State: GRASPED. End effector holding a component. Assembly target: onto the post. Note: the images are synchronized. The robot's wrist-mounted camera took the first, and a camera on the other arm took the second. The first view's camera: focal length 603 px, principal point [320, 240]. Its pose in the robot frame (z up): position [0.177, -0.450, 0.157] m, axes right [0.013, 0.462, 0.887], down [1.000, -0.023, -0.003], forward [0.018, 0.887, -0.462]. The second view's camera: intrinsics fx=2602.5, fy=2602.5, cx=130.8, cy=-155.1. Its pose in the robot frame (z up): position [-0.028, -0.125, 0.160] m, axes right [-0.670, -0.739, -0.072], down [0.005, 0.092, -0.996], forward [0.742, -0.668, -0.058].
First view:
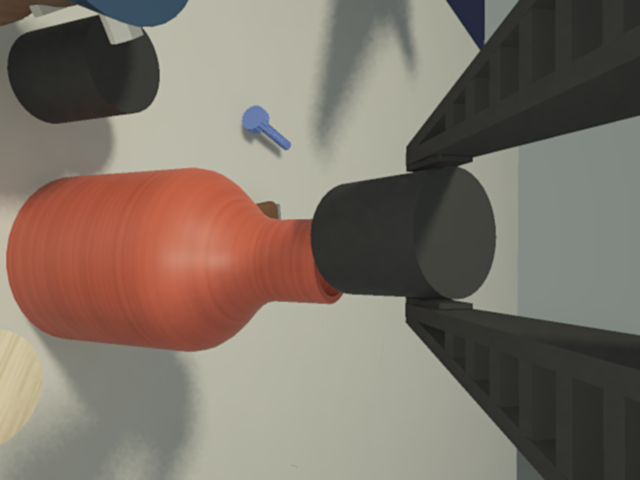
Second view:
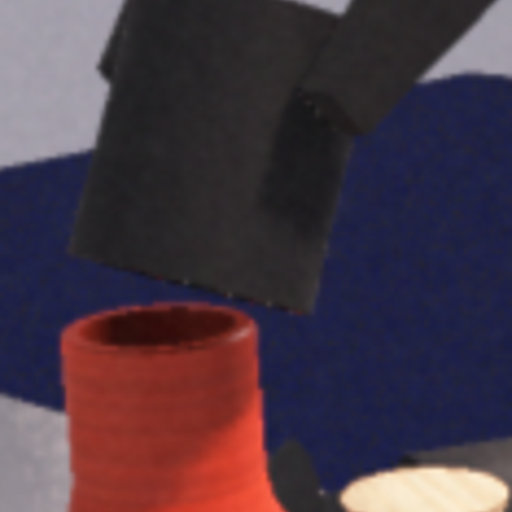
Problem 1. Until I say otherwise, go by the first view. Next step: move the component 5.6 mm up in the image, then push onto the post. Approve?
No. That move goes the wrong way. Tilt the component's tail end 23° farther from the camera, pivoting on its leading end. Shift the component 5.6 mm down in the image. Then slide it straight on.
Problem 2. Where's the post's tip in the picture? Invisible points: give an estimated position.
[333, 261]
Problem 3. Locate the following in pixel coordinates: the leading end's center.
[352, 238]
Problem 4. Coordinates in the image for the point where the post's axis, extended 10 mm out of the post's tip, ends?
[370, 261]
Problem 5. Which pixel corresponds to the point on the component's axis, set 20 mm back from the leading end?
[414, 235]
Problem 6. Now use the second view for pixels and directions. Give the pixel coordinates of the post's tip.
[157, 326]
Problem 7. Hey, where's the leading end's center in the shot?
[188, 285]
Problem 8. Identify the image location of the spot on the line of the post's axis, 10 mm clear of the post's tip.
[151, 237]
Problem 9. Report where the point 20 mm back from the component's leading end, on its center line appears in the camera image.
[232, 107]
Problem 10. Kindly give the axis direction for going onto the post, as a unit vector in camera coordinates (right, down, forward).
[0.07, 1.00, 0.06]
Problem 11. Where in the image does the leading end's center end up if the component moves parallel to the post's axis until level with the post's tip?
[191, 333]
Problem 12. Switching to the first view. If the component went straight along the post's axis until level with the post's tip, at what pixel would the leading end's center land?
[333, 238]
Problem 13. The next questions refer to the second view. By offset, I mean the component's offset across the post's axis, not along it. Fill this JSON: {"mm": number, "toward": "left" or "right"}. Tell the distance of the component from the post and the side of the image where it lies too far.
{"mm": 3.7, "toward": "right"}
